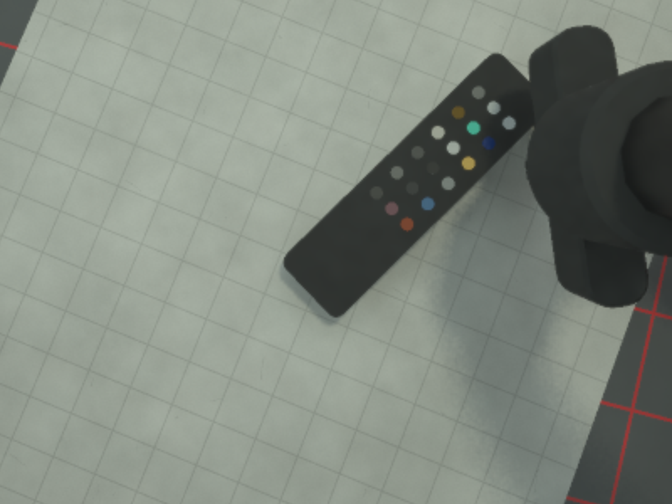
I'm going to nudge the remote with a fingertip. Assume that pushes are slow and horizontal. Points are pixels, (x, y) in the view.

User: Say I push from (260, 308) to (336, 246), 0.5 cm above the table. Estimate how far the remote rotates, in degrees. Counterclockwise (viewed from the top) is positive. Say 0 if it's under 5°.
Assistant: 0
